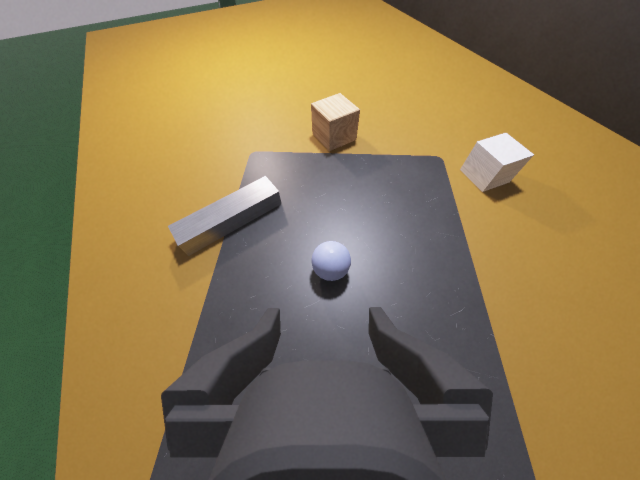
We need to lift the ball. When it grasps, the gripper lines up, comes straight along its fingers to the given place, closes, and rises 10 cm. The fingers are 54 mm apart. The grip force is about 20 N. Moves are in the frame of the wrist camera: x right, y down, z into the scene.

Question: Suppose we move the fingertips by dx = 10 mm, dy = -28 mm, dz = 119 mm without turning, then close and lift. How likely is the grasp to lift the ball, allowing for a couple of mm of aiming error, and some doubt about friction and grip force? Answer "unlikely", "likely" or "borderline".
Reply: borderline

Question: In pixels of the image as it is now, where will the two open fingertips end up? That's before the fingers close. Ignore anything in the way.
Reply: (307, 260) and (356, 259)

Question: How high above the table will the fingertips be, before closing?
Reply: 29 mm

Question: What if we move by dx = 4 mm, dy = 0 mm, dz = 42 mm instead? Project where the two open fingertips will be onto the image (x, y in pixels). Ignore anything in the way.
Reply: (294, 304) and (363, 303)

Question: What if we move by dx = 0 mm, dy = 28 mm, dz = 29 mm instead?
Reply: (286, 347) and (360, 347)

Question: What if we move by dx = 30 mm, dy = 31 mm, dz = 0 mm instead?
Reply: (328, 372) and (417, 371)

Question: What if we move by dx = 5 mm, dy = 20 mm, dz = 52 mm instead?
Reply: (297, 325) and (362, 324)

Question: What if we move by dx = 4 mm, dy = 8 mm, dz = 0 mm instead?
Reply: (287, 335) and (376, 335)

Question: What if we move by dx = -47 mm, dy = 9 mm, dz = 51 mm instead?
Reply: (232, 311) and (298, 311)

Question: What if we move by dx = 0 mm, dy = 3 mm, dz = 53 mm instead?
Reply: (290, 304) and (356, 304)

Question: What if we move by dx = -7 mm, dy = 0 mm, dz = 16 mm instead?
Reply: (274, 314) and (354, 313)
